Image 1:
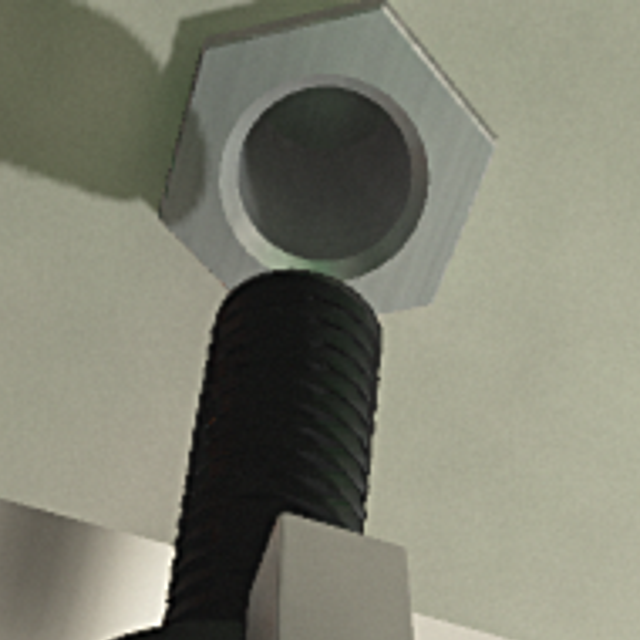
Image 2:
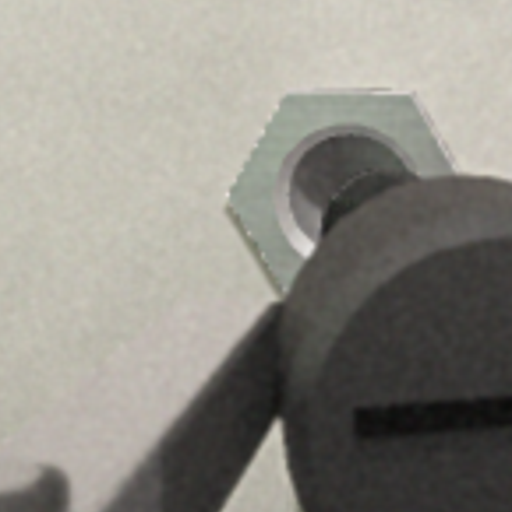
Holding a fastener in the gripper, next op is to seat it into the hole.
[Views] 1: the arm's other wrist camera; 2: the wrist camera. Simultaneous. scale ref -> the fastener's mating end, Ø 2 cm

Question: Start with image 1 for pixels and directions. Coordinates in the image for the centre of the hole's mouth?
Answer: (323,183)

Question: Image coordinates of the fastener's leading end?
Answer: (297,332)

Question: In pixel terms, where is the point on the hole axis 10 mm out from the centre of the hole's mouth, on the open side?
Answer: (323,217)

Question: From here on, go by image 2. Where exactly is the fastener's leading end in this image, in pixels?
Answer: (384,230)

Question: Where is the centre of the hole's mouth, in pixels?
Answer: (349,198)

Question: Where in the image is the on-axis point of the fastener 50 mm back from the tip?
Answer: (446,332)

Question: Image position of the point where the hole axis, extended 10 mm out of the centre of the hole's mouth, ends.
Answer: (337,212)

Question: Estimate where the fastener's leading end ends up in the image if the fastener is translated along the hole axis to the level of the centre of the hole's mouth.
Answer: (404,198)

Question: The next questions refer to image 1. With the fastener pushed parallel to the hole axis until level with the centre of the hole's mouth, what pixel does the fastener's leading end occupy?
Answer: (301,254)

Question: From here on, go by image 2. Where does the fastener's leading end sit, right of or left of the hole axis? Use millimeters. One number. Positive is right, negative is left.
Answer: 9.3

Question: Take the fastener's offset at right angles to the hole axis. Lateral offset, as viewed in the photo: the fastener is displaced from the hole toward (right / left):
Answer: Right

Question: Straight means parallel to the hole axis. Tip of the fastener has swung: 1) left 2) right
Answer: 1

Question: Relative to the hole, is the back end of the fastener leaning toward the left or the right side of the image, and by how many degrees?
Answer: Toward the right side, 17 degrees

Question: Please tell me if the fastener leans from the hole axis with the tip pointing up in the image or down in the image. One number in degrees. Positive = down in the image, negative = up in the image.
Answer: 1

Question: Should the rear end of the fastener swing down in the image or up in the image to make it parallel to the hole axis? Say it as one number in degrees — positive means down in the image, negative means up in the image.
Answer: 1
